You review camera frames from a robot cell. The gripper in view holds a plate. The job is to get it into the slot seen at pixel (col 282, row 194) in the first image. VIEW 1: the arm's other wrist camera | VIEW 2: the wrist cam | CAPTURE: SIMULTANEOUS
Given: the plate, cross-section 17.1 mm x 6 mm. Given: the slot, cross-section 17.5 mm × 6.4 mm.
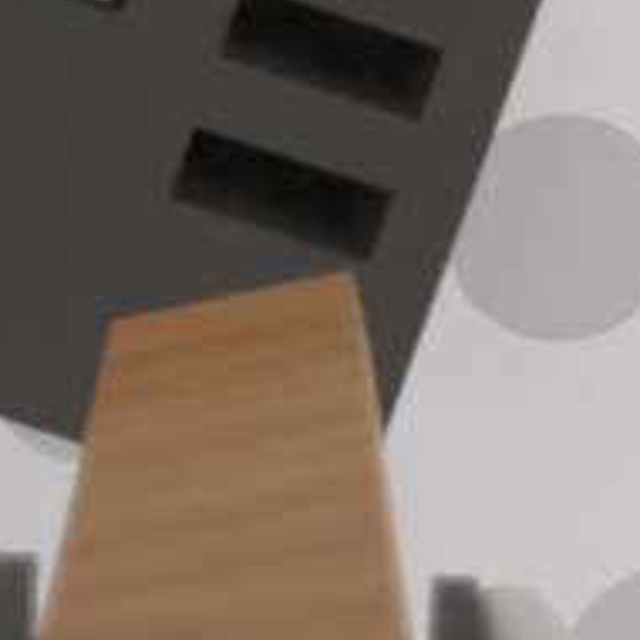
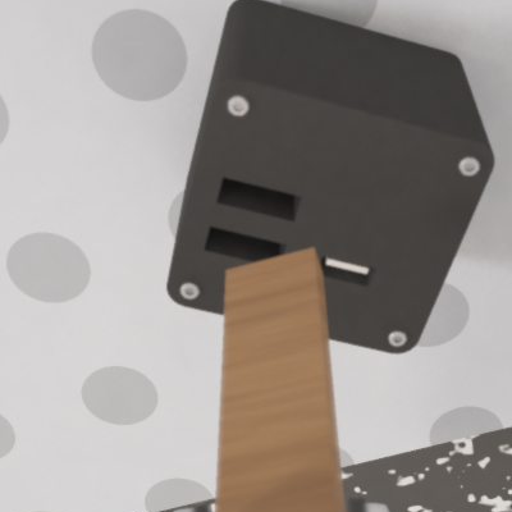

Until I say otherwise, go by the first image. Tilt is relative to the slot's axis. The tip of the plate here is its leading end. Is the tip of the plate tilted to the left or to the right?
The tip is tilted to the right.

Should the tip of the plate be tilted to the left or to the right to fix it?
The tip should be tilted to the left.

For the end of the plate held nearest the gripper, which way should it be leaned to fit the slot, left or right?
right

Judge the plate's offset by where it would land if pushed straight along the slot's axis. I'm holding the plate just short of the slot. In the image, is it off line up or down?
down

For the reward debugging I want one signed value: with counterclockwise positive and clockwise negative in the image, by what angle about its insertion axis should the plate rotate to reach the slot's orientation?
-32°

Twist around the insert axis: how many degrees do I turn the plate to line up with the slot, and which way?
32°, clockwise

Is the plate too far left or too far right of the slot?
left

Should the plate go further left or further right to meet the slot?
right
